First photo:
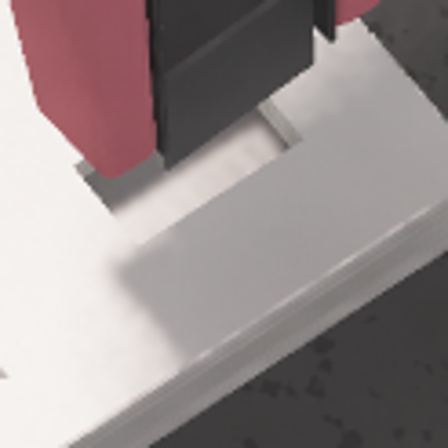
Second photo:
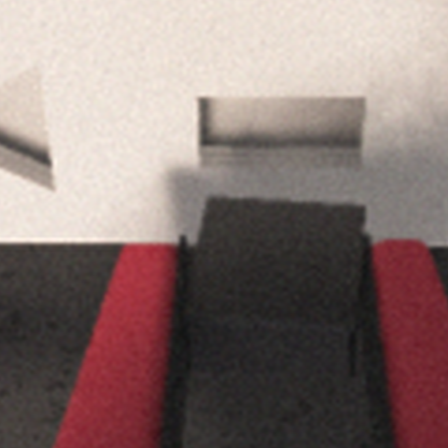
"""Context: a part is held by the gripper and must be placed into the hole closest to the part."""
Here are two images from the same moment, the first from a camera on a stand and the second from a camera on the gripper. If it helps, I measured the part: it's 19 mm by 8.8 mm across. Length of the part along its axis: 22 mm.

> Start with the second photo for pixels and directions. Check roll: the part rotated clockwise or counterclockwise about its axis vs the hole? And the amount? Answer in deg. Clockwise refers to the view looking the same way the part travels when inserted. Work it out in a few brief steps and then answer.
Across its leading end, its midline runs from (214,221) to (359,229)
Matched to the hole, that would run from (214,219) to (359,230)
So it's rolled about 1° counterclockwise
Answer: 1 degree counterclockwise

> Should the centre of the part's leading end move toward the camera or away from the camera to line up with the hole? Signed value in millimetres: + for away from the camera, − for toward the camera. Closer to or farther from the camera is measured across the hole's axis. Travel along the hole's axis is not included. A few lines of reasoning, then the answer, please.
The second photo: leading end at (286,225), hole at (281,133)
The first photo: leading end at (212,89), hole at (188,152)
Let g be the gap along the axis, d the offset away from the second photo's camera, and s the offset to the right in the second photo
s ≈ 0.5 mm
In the second photo it looks 11.1 mm out along the axis: 0.59 g + 0.81 d = 11.1
In the first photo it looks 6.6 mm out along the axis: 0.46 g - 0.62 d + 0.64 s = 6.6
Solving: g = 16.2 mm, d = 1.9 mm
Answer: -1.9

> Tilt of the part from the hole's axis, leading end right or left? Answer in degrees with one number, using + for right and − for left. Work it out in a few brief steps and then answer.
Leading end at (286,225)
20 mm back along its center line: (270,340)
If it were straight, that would be at (289,341)
The difference has a component of 19.1 px left
At about 8.98 px/mm, that's 19.1 / 8.98 = 2.1 mm
Its back end leans asin(2.1 / 20) = 6° that way, so its leading end points right
Answer: +6

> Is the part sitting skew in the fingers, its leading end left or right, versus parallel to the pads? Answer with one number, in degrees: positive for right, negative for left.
+6

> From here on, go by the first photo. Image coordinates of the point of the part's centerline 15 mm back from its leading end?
(209,27)

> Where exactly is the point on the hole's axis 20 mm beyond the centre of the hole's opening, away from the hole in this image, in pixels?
(200,62)

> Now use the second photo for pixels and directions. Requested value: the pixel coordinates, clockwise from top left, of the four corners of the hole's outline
(196,96), (366,97), (361,169), (199,167)

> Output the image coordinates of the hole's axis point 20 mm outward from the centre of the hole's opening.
(282,233)

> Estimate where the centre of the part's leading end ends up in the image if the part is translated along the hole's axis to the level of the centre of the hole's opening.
(285,144)

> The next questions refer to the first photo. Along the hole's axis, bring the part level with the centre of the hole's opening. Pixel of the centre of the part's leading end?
(202,162)

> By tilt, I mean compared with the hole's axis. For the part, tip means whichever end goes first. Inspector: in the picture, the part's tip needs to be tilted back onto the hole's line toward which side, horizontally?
Left

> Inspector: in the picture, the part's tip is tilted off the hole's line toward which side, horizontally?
Right

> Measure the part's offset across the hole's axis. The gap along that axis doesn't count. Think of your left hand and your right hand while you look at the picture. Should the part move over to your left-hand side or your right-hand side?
It should move over to the left-hand side.
